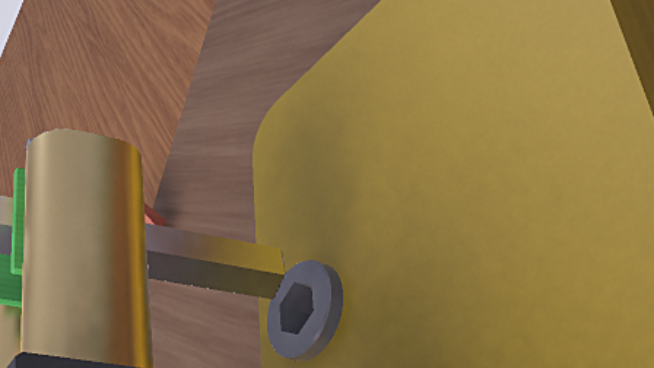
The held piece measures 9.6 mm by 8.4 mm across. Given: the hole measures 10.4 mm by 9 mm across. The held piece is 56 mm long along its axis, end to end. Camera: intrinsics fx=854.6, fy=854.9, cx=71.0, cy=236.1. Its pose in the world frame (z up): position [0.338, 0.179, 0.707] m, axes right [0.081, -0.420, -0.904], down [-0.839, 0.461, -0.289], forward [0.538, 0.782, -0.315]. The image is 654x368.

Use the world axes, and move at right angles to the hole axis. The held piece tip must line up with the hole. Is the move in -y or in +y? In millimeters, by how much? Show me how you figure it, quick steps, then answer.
Move down in the image ≈ 4.2 mm, along [-0.81, 0.58, 0.00]
Move away from the camera ≈ 5.7 mm, along [0.58, 0.81, 0.00]
y: 4.2 × 0.58 + 5.7 × 0.81 = 7.1 mm
Answer: +y, 7.1 mm

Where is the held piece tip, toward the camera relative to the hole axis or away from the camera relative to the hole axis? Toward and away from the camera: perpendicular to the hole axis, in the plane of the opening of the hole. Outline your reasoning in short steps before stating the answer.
Tip at [272, 273], hole at [296, 307]
Gap along the axis ≈ 10.2 mm
Pushed straight in, it lands at [322, 290]
Its miss has a component of 19.5 px toward the camera
Scale that way ≈ 3.42 px/mm
Offset = 19.5 / 3.42 = 5.7 mm
Answer: Toward

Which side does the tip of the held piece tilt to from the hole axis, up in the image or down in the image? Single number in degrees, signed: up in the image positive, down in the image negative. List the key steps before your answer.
Tip at [272, 273]
20 mm back along its center line: [161, 253]
If it were straight, that would be at [166, 238]
The difference has a component of 16.1 px down in the image
At about 6.35 px/mm, that's 16.1 / 6.35 = 2.5 mm
Its back end leans asin(2.5 / 20) = 7° that way, so its tip points up in the image
Answer: 7

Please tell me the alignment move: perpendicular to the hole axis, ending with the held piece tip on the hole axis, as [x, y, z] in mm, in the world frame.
[-0.1, 7.1, 0.0]

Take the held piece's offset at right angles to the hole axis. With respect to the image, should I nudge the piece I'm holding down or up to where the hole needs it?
down

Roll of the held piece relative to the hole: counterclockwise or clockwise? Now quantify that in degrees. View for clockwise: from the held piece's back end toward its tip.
0°

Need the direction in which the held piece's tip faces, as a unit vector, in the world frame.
[0.09, -0.09, -0.99]
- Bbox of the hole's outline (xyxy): [279, 282, 313, 334]
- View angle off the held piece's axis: 60°
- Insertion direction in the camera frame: [0.90, 0.29, 0.31]
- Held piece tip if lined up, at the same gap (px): [247, 292]
